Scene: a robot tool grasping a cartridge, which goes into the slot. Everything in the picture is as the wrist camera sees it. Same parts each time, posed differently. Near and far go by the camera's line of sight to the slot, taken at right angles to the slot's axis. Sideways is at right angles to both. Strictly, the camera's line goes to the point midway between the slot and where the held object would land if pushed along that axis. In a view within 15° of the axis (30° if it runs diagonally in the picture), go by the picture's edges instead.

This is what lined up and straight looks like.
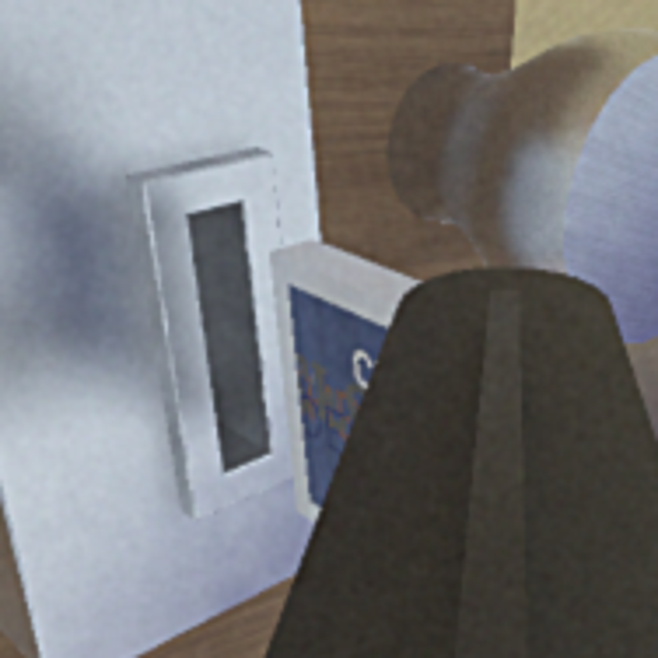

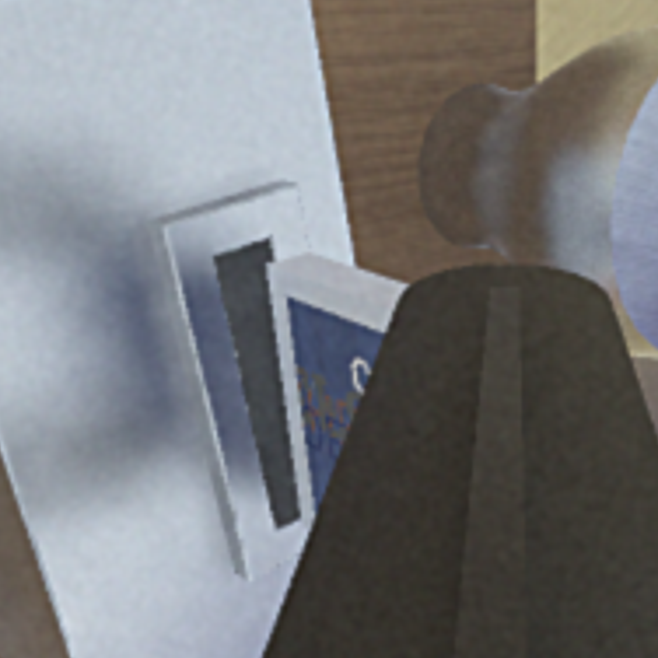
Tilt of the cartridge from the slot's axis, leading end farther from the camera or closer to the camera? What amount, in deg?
Closer, 2°

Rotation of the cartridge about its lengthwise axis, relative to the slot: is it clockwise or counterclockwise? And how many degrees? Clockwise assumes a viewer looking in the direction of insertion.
Clockwise, 3°

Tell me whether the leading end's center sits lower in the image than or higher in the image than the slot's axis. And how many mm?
Higher, 1.2 mm

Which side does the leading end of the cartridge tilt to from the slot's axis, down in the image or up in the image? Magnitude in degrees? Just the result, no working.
Up, 2°

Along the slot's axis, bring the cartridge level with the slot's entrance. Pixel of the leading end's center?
[291, 388]

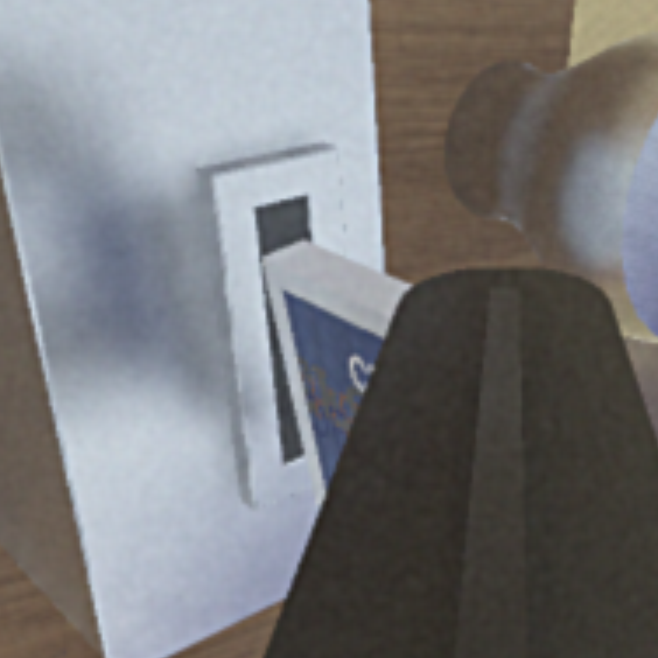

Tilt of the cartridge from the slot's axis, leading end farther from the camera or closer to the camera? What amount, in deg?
0°

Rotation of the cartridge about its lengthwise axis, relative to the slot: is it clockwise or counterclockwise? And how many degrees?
Counterclockwise, 6°

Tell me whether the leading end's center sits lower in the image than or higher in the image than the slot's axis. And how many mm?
Lower, 4.4 mm

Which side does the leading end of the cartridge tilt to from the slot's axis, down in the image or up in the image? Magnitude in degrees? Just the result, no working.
0°

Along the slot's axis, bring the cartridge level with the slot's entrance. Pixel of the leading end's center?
[260, 350]

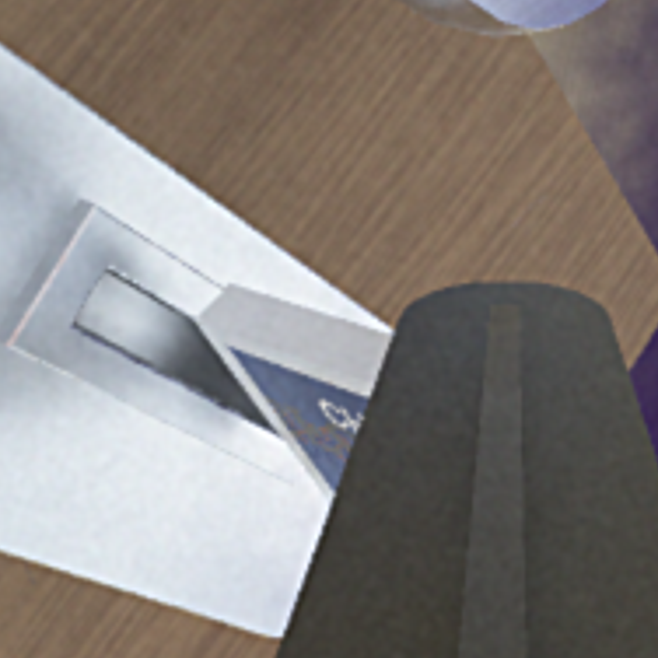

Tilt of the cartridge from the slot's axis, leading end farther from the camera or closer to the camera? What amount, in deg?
Closer, 4°

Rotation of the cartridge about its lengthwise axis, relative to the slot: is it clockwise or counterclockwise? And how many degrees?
Clockwise, 19°

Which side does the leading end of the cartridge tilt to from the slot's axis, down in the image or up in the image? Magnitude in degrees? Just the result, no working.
Down, 6°

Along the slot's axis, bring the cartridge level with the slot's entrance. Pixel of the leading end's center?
[225, 370]

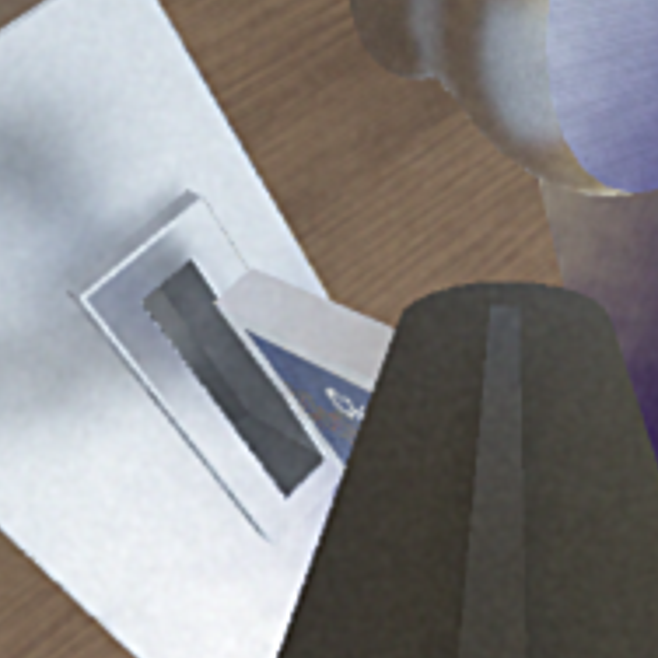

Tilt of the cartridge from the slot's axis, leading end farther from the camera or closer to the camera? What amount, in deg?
0°

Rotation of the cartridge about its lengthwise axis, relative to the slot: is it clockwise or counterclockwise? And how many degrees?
Counterclockwise, 2°

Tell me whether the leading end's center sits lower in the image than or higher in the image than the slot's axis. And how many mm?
Higher, 4.5 mm

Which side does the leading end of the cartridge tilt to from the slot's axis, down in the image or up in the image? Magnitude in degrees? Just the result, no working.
0°

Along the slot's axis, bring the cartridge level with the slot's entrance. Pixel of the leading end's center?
[268, 365]

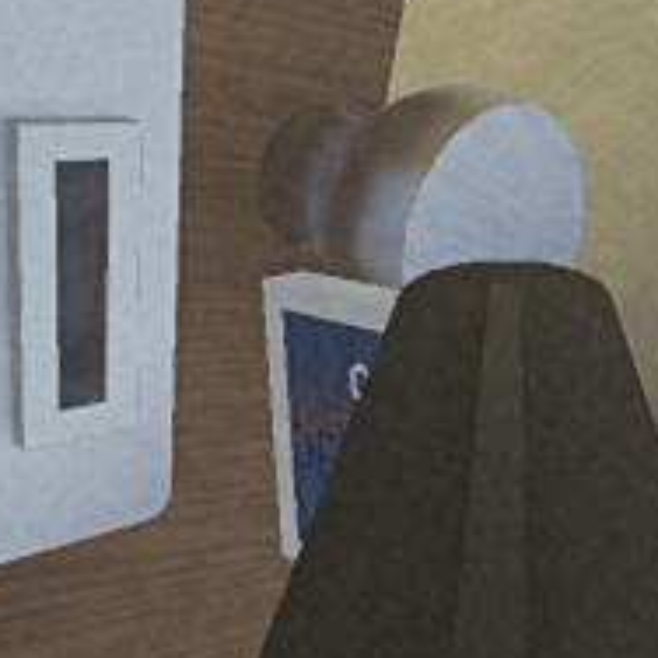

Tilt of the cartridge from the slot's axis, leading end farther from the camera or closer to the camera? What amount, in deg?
Farther, 4°

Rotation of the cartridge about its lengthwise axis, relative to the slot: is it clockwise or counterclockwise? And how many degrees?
Counterclockwise, 3°

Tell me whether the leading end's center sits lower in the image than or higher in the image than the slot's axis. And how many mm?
Lower, 2.3 mm

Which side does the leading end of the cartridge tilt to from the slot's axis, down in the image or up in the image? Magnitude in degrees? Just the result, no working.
Down, 7°

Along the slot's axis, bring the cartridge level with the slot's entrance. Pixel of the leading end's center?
[96, 311]

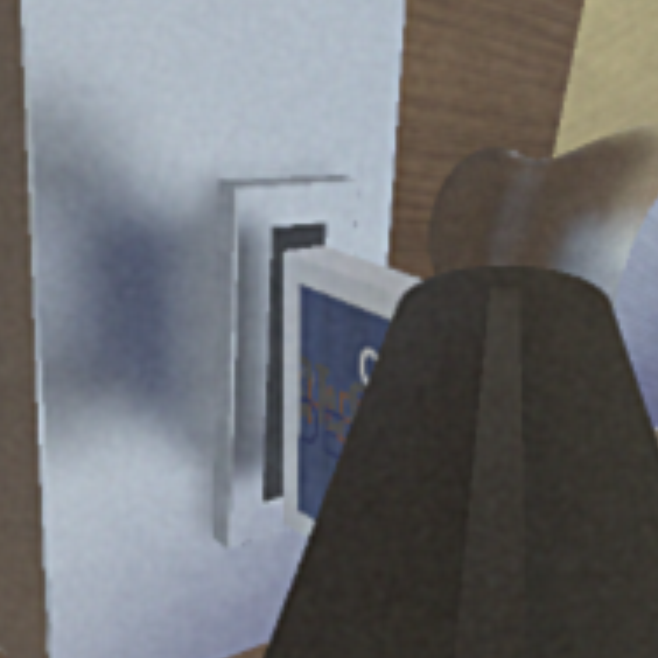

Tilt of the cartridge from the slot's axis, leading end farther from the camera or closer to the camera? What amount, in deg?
0°

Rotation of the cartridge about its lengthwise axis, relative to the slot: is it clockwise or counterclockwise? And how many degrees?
Counterclockwise, 2°

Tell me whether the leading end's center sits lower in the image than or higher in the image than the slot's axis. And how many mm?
Lower, 2.1 mm

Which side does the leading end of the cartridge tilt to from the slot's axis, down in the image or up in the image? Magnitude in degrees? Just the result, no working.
Down, 1°

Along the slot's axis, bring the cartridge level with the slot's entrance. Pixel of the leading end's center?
[271, 372]

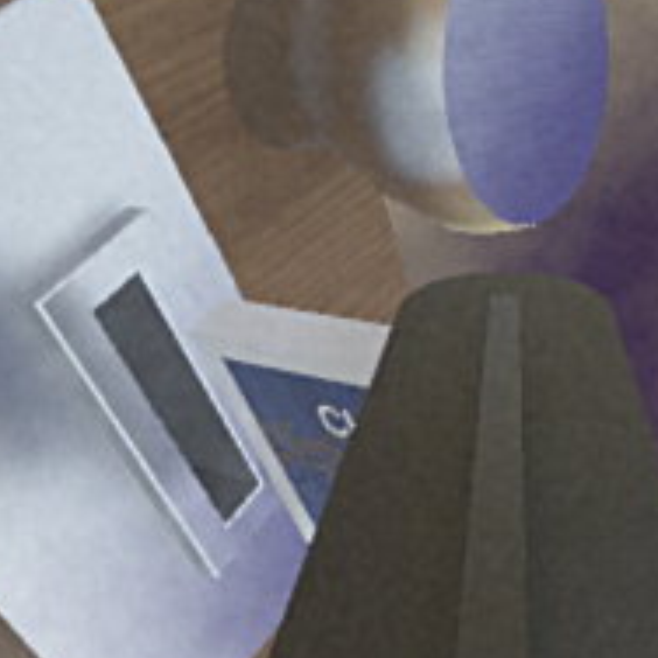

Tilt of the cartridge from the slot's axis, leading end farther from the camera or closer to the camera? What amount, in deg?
0°

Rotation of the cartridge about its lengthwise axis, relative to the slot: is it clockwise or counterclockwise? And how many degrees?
0°

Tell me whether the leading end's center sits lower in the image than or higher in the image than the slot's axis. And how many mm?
Lower, 0.2 mm

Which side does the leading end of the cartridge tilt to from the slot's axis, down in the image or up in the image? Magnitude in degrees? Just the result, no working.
0°

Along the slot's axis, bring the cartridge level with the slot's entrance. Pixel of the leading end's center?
[185, 408]
